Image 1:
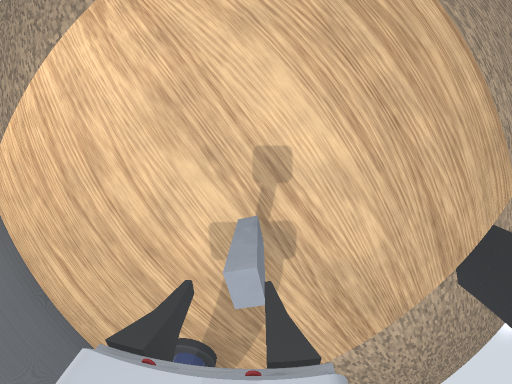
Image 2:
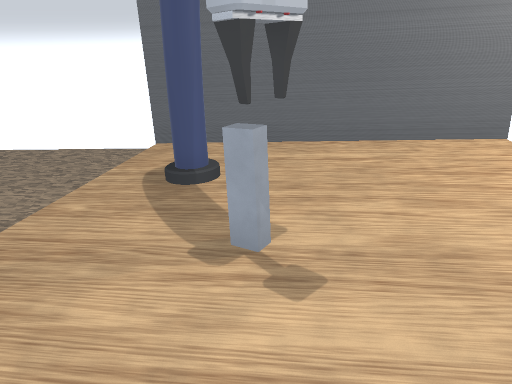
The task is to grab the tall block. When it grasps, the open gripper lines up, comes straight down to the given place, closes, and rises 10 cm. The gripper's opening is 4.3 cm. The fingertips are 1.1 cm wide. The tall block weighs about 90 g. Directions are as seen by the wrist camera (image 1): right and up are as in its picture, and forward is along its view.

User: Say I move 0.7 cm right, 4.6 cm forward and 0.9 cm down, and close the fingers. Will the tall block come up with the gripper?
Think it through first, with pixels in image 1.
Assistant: Open fingertips: (217, 274) and (271, 273)
Their height above the table: 10.1 cm
Way in: clear.
The fingers overlap it by 2.1 cm from their tips.
Width at the pads: 2.6 cm
Once gripped, the pads press on it head-on.
Weight: about 90 g
Center of mass: (248, 252), 0.1 cm horizontally from the middle of where it's gripped
The pads can hold that.
Answer: Yes.

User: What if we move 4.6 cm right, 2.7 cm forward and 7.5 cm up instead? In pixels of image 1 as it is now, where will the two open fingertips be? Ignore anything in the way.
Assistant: (267, 165) and (328, 164)

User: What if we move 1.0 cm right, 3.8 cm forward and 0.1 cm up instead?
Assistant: (219, 266) and (276, 265)
